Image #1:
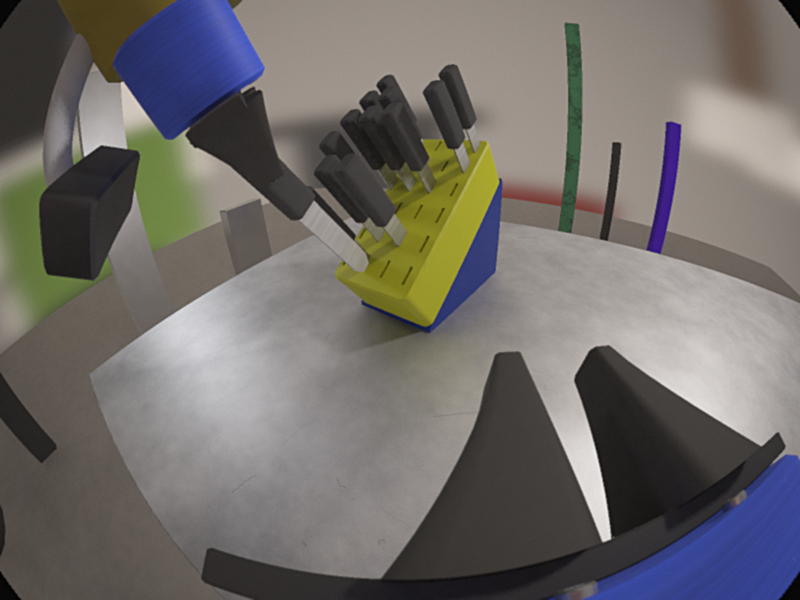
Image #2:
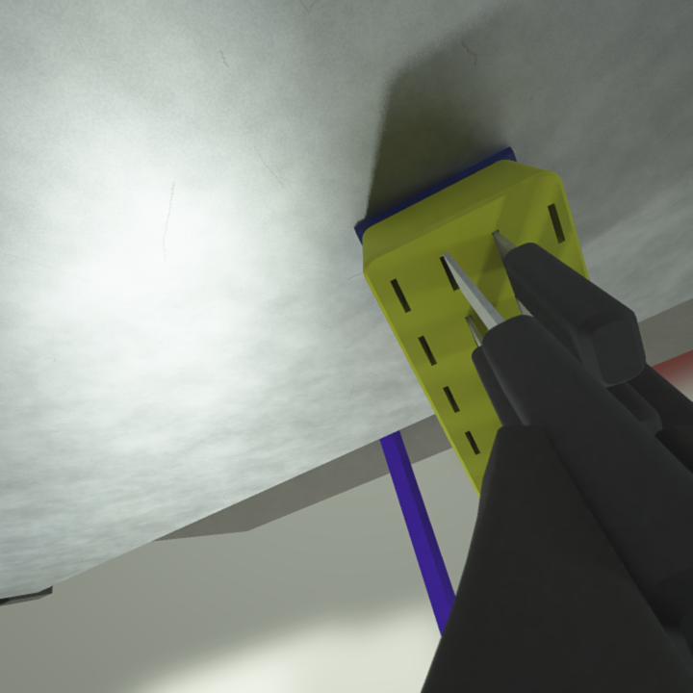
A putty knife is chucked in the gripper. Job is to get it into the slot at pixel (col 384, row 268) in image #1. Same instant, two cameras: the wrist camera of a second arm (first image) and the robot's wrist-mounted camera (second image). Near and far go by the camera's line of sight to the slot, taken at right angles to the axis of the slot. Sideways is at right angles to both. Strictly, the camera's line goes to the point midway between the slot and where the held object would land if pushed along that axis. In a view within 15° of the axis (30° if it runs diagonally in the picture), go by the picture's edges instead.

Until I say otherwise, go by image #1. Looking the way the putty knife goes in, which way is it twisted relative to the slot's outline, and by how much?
Counterclockwise, 3.3°

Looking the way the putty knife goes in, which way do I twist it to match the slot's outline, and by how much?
Clockwise, 3.3°

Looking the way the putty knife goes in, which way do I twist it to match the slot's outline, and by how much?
Clockwise, 3.3°

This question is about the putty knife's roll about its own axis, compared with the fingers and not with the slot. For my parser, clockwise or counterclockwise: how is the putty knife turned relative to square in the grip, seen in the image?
counterclockwise

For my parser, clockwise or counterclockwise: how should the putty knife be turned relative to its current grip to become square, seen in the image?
clockwise

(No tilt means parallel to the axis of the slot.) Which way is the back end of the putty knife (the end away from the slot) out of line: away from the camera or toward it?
Away from the camera

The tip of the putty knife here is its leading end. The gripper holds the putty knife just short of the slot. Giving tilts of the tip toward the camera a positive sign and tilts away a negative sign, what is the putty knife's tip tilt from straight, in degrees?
+1.5°

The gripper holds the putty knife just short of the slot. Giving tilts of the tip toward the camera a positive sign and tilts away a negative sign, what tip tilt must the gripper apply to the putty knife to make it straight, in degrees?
-1.5°

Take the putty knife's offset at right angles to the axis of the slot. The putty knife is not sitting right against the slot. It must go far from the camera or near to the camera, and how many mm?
Far from the camera, by 4 mm.

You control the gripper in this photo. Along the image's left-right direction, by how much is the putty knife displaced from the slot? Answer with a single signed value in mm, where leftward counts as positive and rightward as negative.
+10 mm
